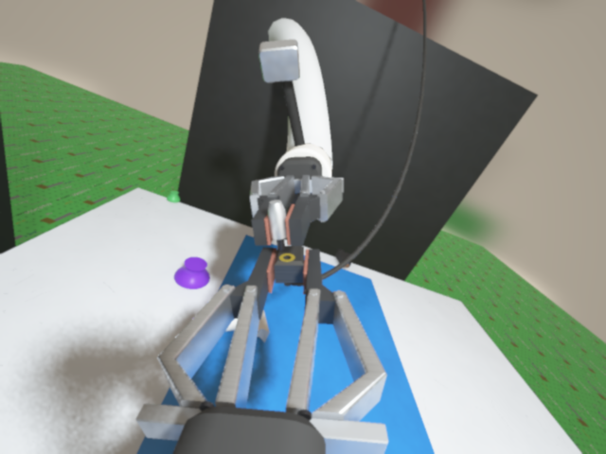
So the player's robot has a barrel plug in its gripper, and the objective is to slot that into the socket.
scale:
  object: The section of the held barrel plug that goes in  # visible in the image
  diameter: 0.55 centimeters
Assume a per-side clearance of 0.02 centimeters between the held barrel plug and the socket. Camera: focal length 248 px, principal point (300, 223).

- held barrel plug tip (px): (281, 249)
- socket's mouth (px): (287, 257)
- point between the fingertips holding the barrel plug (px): (277, 232)
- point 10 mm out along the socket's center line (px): (286, 245)
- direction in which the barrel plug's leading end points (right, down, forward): [0.08, 0.91, 0.40]
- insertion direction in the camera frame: [0.00, 0.92, 0.40]
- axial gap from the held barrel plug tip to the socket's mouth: 6.3 mm
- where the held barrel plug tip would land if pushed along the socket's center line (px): (281, 257)

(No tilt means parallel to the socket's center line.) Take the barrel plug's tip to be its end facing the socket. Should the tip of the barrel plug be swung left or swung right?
It should be swung left.

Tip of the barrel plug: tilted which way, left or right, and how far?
5° to the right
